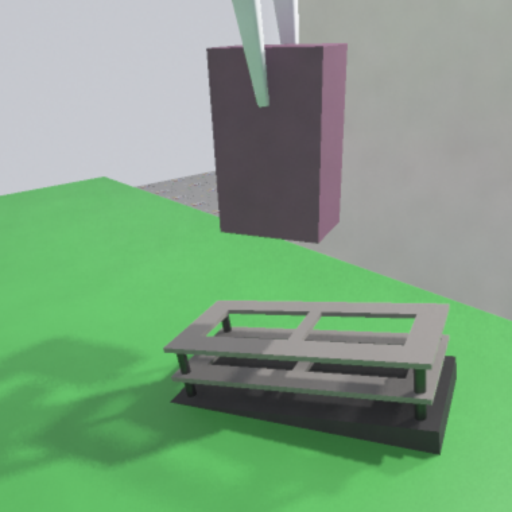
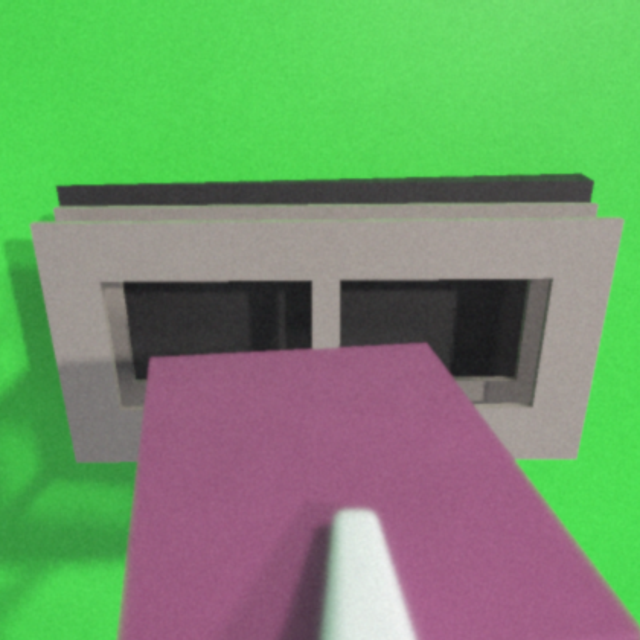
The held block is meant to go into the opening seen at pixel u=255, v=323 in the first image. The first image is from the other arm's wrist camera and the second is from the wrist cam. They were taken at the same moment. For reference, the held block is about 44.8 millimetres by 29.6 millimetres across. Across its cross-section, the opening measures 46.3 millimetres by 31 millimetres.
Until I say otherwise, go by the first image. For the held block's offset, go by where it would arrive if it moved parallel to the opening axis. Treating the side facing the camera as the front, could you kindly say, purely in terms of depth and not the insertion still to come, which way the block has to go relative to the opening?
Toward the back
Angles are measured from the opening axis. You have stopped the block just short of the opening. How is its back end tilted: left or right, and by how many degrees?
Right, 7°
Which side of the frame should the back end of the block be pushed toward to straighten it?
Left
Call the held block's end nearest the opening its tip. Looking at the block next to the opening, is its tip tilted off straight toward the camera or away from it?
Its tip is tilted off away from the camera.
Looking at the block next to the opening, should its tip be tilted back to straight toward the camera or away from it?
Its tip should be tilted back toward the camera.
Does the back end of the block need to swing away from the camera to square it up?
Yes
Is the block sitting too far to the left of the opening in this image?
No
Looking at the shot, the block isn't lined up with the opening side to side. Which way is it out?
Right
